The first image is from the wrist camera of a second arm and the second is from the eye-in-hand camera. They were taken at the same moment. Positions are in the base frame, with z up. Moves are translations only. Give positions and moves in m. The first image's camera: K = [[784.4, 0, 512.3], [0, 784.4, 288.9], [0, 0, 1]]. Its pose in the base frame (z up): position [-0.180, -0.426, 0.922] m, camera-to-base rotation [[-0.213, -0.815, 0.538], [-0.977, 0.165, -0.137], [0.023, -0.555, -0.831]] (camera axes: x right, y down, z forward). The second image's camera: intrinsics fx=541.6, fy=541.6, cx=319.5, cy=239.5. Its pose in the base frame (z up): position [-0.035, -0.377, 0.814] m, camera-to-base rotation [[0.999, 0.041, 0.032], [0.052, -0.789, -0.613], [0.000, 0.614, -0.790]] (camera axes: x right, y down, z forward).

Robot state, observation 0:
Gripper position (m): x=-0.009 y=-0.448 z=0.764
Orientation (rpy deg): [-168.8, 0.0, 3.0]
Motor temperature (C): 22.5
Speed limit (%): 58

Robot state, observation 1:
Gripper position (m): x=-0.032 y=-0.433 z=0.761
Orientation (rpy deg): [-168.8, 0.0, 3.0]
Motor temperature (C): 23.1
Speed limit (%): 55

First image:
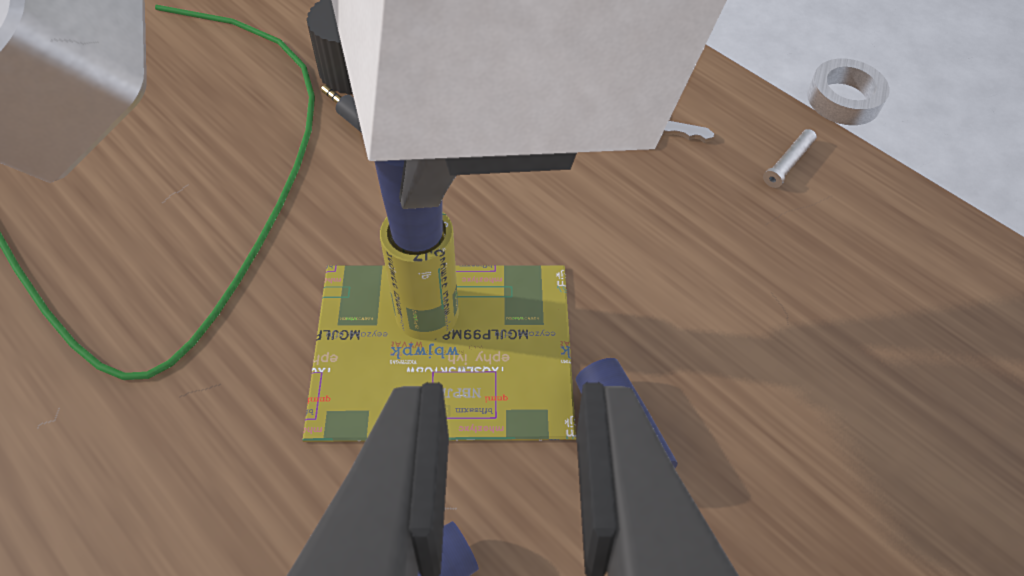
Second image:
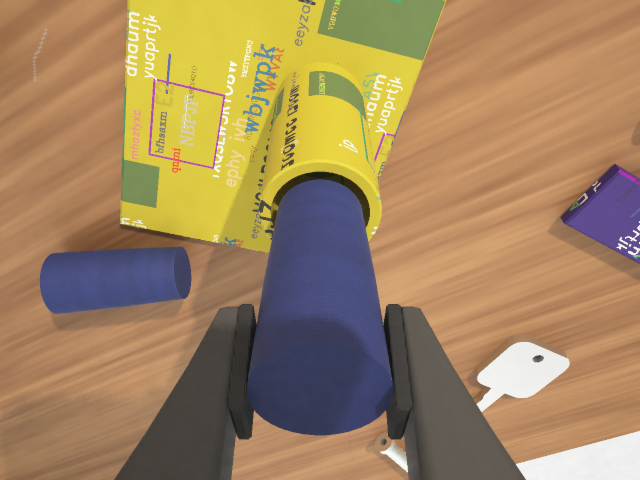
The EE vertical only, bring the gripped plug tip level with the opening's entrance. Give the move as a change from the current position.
x=0.000 y=0.000 z=0.000

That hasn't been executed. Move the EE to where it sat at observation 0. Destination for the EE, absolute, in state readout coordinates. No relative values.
x=-0.009 y=-0.448 z=0.764
